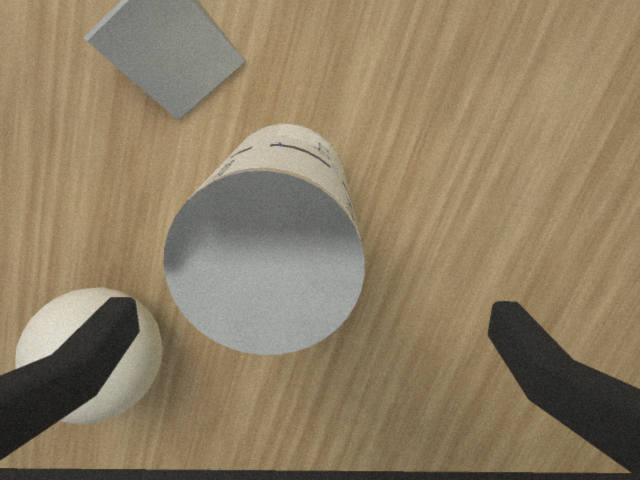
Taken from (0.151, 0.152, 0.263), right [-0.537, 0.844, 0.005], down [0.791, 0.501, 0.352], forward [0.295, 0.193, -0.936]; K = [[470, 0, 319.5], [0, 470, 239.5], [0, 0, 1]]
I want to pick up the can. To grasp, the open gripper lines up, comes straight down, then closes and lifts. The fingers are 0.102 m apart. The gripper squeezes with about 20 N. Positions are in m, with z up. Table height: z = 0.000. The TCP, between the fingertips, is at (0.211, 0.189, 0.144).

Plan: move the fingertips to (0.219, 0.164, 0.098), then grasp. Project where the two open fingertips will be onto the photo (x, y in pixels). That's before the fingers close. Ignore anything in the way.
(112, 241) and (384, 244)

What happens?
It's held firmly, and lifts cleanly.
